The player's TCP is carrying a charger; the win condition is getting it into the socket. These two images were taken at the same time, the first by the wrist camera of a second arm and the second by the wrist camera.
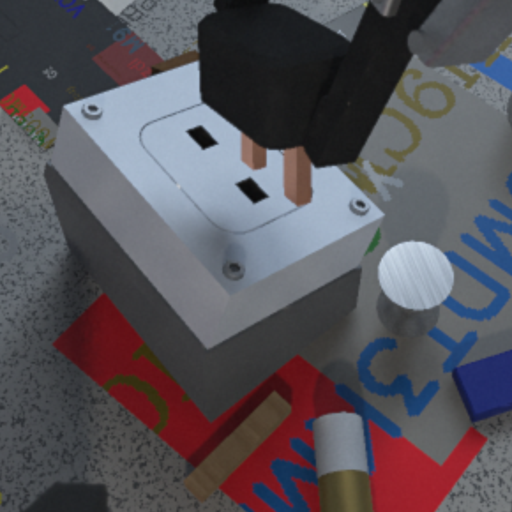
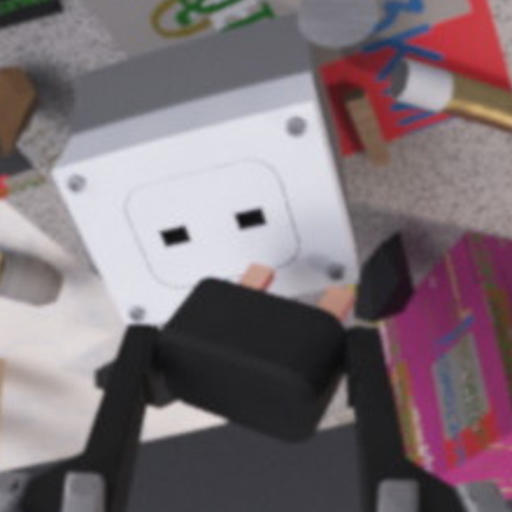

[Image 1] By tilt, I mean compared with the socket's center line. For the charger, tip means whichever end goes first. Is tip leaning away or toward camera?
toward

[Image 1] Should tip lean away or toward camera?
away

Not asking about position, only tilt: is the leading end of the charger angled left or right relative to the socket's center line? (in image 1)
right

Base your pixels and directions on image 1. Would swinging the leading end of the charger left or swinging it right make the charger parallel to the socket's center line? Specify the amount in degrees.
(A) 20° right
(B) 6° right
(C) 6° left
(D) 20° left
D

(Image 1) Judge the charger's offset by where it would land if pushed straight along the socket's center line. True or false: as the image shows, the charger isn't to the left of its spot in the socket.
True

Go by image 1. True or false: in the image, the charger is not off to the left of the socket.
True

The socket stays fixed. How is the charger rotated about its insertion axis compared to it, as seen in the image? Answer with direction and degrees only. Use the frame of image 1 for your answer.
clockwise 15 degrees

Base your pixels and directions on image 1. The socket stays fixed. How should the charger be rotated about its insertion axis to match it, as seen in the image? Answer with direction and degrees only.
counterclockwise 15 degrees

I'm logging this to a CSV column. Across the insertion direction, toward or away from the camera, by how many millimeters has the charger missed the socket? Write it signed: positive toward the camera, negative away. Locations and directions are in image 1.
21.2

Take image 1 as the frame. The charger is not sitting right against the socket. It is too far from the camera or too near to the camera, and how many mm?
Too near to the camera, by 21.2 mm.

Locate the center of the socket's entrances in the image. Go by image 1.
[226, 163]

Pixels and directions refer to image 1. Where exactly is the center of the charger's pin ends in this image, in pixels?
[275, 182]

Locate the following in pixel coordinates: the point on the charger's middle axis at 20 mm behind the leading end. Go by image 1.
[274, 108]

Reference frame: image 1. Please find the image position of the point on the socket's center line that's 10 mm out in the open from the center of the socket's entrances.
[236, 137]

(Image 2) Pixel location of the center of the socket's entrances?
[212, 227]

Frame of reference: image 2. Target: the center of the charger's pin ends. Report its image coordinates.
[302, 280]

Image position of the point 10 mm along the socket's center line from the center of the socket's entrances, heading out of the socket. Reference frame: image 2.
[208, 247]

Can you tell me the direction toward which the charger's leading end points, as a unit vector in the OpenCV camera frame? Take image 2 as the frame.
[0.42, -0.64, 0.65]

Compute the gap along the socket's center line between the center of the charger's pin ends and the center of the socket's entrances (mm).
19.7

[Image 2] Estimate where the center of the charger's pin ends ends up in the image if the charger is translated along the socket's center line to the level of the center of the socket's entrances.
[302, 239]

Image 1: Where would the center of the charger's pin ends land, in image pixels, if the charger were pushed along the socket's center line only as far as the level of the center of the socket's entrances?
[253, 234]

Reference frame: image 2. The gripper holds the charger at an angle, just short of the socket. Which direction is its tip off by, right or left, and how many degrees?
Right, 23 degrees

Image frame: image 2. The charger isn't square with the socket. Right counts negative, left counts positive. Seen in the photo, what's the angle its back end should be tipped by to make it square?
-23°

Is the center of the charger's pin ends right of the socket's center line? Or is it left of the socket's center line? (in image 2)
right

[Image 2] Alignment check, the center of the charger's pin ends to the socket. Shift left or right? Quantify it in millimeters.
25.1 mm left

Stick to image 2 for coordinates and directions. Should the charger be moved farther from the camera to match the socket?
No

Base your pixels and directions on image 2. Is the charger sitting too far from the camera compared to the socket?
Yes
